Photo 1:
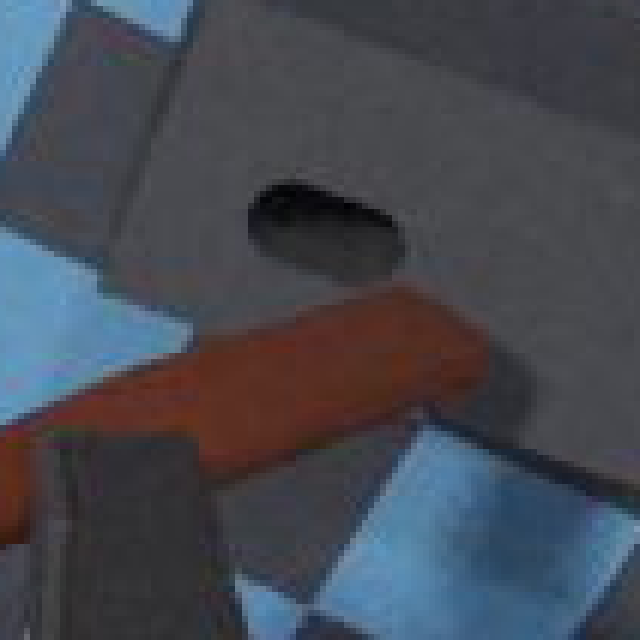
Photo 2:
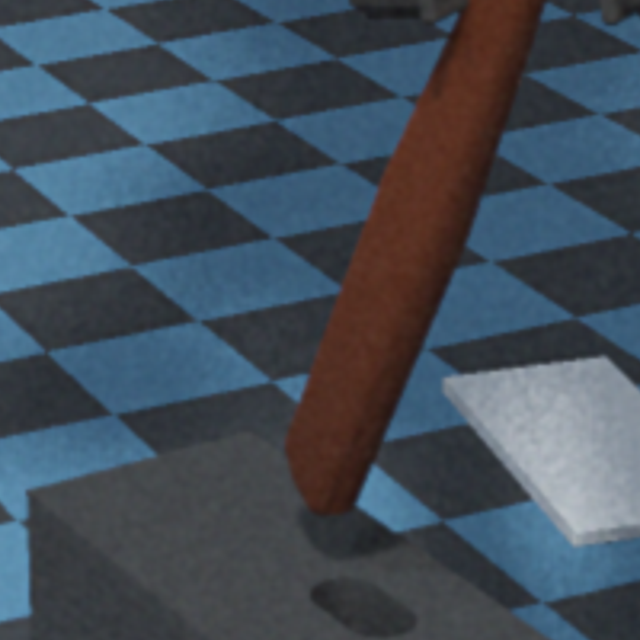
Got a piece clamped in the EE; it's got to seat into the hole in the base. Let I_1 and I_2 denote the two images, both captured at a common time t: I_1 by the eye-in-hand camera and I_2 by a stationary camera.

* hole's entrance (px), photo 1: (325, 236)
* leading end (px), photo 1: (448, 329)
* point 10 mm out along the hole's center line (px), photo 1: (322, 275)
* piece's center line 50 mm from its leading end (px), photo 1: (190, 422)
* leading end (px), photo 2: (313, 490)
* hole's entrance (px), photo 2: (363, 607)
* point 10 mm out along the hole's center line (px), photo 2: (366, 533)
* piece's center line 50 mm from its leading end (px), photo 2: (422, 215)
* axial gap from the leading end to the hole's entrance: 10 mm
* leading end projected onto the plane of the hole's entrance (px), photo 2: (310, 562)
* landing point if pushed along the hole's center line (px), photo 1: (446, 288)

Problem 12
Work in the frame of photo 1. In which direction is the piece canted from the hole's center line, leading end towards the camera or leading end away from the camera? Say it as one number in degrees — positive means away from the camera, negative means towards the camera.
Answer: +15

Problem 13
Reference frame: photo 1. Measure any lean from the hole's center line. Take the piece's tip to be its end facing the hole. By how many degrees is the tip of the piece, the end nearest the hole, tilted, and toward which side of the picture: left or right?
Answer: 25° to the right

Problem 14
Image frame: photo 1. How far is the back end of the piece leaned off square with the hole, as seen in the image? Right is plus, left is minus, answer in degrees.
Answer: -25°

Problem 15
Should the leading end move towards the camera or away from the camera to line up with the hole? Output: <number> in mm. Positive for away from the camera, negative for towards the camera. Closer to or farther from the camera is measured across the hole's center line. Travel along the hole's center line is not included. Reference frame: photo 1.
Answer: -6

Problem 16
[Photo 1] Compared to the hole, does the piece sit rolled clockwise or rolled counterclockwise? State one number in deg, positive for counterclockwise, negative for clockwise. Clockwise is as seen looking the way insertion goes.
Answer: -3

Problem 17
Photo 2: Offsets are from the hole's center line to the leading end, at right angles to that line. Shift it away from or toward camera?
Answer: Toward

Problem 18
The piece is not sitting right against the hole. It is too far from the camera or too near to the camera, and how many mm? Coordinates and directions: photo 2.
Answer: Too far from the camera, by 12 mm.

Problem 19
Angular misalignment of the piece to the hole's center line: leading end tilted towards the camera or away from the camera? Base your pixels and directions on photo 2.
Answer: away

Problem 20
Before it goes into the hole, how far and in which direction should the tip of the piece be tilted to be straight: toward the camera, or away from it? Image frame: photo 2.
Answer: 26° toward the camera

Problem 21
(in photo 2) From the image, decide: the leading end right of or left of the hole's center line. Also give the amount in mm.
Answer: left, 7 mm

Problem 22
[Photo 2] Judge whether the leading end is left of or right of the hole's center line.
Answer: left
